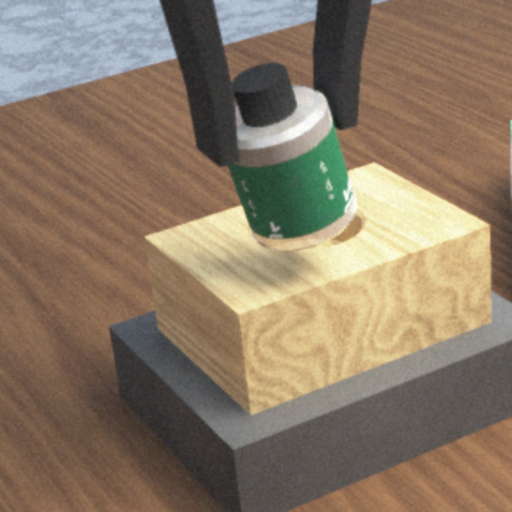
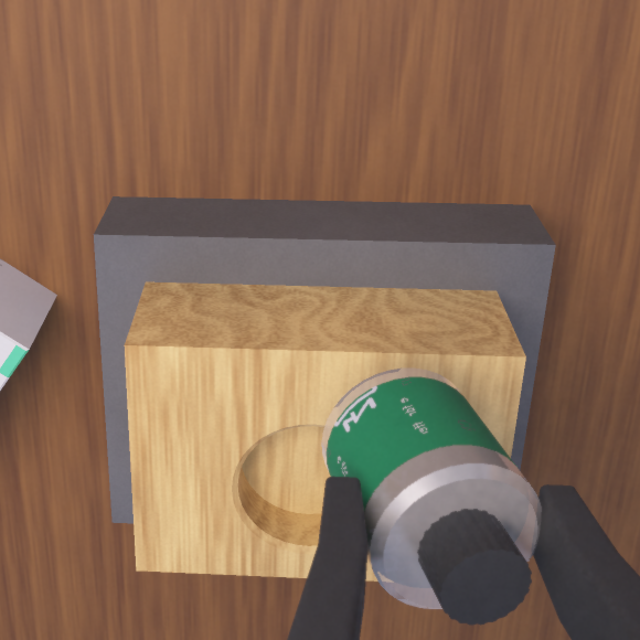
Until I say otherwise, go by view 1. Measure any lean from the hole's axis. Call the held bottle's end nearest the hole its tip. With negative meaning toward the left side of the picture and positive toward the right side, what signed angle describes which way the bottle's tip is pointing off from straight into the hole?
+11°

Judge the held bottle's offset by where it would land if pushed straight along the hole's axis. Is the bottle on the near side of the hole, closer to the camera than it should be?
Yes

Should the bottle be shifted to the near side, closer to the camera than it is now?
No

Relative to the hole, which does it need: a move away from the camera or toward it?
away

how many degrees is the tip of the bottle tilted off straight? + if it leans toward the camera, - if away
-7°
